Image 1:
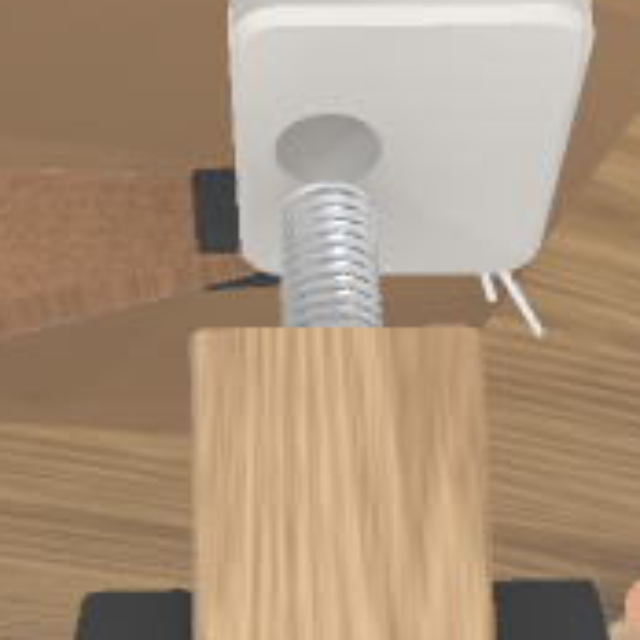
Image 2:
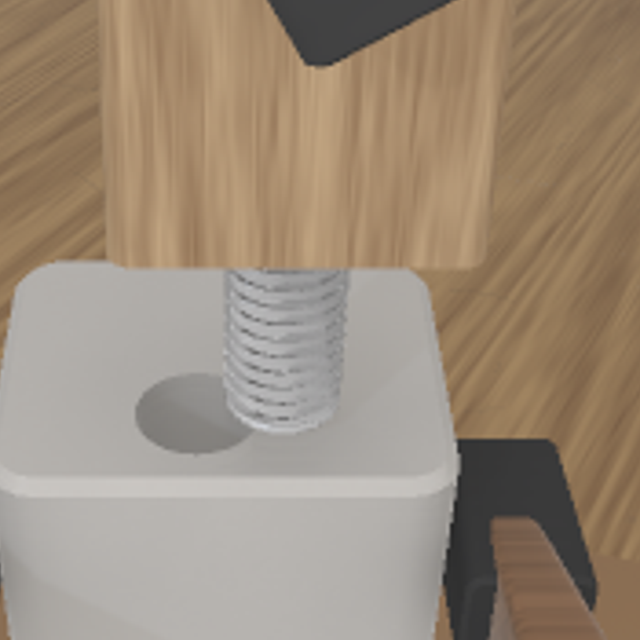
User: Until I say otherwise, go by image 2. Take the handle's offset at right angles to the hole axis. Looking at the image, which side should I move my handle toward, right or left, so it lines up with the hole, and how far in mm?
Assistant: Left, 7.2 mm
